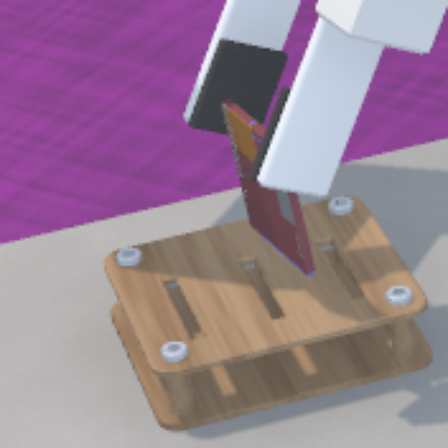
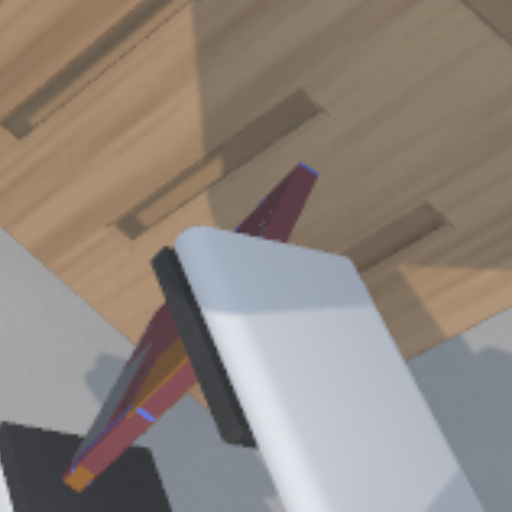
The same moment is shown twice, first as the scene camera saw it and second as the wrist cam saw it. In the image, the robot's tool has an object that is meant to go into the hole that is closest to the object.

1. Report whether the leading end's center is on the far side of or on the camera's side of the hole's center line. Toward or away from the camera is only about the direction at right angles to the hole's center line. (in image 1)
far side
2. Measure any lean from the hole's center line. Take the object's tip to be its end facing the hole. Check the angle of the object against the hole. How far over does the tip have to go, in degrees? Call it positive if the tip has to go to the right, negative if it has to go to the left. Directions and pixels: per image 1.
-5°
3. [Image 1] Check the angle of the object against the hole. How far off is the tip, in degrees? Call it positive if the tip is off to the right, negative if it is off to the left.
+5°
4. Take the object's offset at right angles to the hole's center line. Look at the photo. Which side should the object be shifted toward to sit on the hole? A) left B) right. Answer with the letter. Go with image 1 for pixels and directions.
A
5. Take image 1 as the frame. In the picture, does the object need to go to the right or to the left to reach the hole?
It needs to go to the left.
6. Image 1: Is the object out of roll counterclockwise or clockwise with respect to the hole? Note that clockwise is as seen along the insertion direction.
counterclockwise
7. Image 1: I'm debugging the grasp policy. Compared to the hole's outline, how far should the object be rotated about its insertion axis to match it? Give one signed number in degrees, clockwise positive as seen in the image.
13°
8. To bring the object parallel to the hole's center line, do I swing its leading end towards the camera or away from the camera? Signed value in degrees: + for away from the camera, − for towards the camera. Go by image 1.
-5
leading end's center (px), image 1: (282, 249)
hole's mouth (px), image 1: (263, 286)
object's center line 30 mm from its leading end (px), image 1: (255, 131)
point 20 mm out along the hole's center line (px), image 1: (253, 203)
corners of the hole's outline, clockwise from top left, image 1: (241, 259), (253, 256), (286, 314), (273, 317)
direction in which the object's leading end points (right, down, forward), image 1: [0.20, 0.89, 0.41]
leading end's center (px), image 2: (232, 246)
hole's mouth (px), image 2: (210, 174)
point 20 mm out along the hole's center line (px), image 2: (182, 274)
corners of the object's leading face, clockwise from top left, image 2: (300, 160), (319, 172), (172, 322), (155, 311)
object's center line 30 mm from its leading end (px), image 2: (149, 405)
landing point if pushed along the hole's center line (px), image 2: (241, 207)
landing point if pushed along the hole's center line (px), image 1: (286, 281)
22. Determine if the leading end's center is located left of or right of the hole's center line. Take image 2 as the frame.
right
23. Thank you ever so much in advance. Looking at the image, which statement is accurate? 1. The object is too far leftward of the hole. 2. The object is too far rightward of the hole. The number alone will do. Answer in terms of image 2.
2
